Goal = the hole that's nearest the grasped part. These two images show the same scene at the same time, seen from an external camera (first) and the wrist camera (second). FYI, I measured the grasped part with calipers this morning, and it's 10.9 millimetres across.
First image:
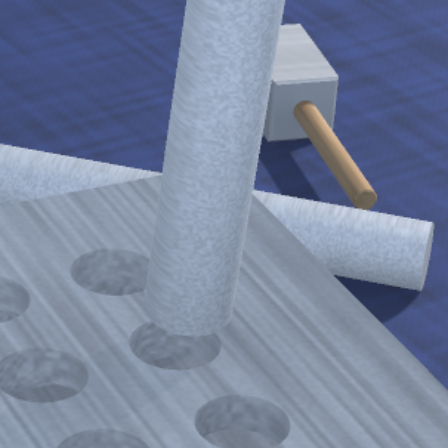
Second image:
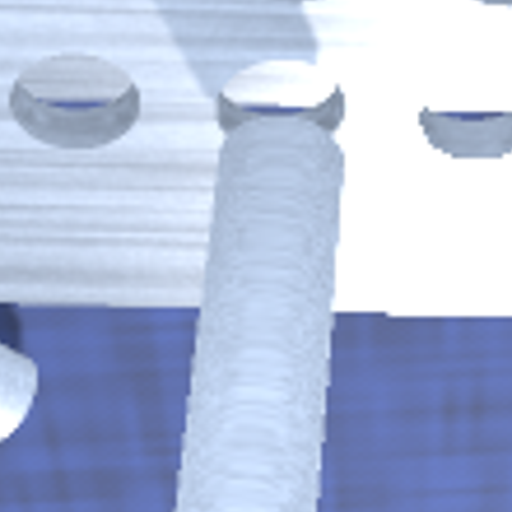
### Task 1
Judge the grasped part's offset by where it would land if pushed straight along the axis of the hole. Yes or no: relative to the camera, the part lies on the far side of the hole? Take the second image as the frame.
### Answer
Yes

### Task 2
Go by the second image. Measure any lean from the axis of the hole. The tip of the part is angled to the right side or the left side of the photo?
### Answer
It is angled to the right side.

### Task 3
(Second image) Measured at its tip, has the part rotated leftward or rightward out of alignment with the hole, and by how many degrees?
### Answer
Rightward, 6°

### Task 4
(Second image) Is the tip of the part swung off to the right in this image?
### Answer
Yes.
